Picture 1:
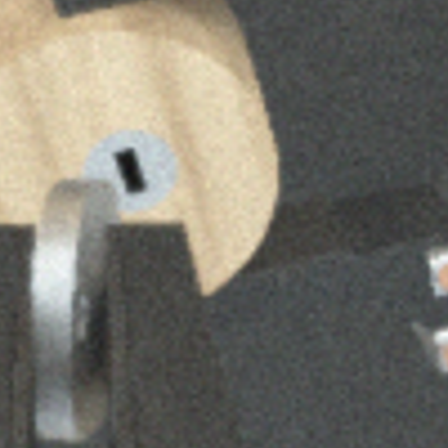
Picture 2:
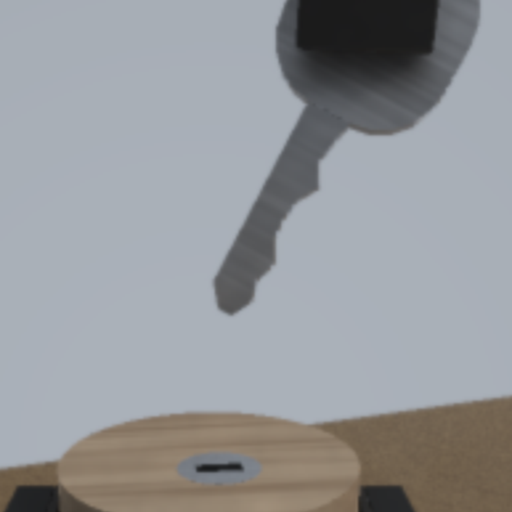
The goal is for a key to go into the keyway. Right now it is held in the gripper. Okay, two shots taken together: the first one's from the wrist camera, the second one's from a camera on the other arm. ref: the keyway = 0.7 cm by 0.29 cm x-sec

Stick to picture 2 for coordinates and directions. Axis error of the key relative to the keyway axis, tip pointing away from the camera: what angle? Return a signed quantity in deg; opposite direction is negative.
-9
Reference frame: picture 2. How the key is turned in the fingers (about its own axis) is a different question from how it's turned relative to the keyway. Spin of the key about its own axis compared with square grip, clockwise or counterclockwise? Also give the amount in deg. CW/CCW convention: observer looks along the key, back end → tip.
clockwise, 3°
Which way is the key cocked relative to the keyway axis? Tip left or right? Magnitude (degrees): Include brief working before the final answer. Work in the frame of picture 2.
Tip at (225, 312)
30 mm back along its center line: (333, 109)
If it were straight, that would be at (224, 77)
The difference has a component of 111.5 px right
At about 7.76 px/mm, that's 111.5 / 7.76 = 14.4 mm
Its back end leans asin(14.4 / 30) = 29° that way, so its tip points left
So: left, 29°
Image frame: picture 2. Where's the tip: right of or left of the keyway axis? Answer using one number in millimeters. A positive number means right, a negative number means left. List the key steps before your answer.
Tip at (225, 312), keyway at (219, 468)
Gap along the axis ≈ 23.6 mm
Pushed straight in, it lands at (225, 470)
Its miss has a component of 6.3 px right
Scale that way ≈ 6.75 px/mm
Offset = 6.3 / 6.75 = 0.9 mm
So: 0.9
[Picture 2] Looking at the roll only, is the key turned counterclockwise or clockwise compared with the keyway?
clockwise
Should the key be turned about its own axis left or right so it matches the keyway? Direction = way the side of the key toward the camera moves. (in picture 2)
right
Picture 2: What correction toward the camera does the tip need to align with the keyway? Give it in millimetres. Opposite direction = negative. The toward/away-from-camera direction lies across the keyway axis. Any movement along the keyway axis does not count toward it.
-0.8
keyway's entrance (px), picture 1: (130, 171)
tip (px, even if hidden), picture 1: (146, 260)
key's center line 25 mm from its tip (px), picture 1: (109, 285)
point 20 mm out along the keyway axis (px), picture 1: (139, 252)
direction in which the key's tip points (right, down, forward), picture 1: [0.19, -0.05, 0.98]
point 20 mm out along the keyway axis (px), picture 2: (218, 336)
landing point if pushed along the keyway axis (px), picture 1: (135, 164)
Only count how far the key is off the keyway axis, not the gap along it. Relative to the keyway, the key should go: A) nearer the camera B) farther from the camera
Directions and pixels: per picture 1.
B
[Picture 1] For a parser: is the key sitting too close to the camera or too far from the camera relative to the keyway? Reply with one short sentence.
It is too close to the camera.
